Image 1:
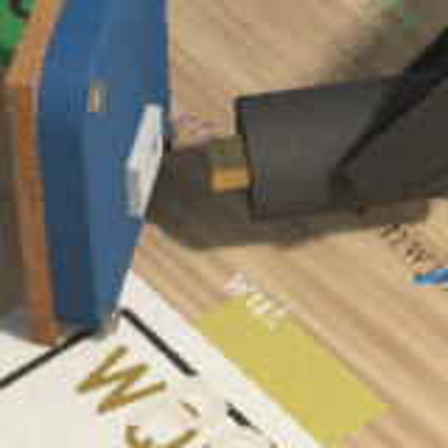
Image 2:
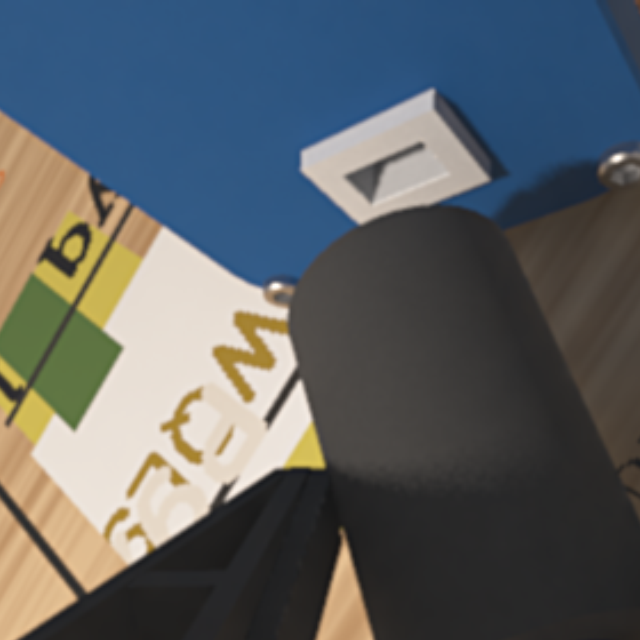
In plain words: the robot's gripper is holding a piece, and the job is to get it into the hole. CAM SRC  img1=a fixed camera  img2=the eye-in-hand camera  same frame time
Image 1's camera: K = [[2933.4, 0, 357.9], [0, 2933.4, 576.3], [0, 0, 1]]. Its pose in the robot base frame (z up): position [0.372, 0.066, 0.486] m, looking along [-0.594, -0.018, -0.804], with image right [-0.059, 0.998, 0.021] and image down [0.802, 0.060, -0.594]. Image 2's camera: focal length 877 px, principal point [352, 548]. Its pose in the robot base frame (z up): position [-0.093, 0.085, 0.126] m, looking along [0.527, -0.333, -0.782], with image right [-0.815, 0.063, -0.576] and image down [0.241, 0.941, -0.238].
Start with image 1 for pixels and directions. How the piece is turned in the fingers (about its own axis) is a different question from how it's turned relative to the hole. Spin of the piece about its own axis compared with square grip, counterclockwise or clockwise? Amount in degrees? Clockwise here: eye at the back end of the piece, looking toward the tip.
28 degrees counterclockwise
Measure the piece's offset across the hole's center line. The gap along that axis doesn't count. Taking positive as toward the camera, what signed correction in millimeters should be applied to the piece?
-1.3 mm
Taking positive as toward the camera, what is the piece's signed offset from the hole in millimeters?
+1.3 mm
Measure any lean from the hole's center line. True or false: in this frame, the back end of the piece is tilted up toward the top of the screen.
True
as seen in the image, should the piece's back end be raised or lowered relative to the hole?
it should be lowered.
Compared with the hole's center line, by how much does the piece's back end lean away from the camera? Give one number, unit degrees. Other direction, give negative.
14
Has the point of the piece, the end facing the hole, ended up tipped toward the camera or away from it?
Toward the camera
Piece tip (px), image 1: [209, 164]
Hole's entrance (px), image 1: [151, 161]
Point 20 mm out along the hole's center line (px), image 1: [246, 176]
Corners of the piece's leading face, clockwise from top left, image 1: [205, 140], [212, 172], [213, 189], [206, 156]
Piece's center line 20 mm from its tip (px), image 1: [305, 151]
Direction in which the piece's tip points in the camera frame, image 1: [-0.98, 0.15, -0.10]
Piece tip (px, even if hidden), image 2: [384, 256]
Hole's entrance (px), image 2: [395, 175]
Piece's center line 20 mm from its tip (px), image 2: [433, 389]
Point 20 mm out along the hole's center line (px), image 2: [390, 323]
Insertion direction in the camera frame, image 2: [0.04, -0.96, 0.26]
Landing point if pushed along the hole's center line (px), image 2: [387, 166]
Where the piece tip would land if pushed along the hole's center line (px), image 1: [150, 155]
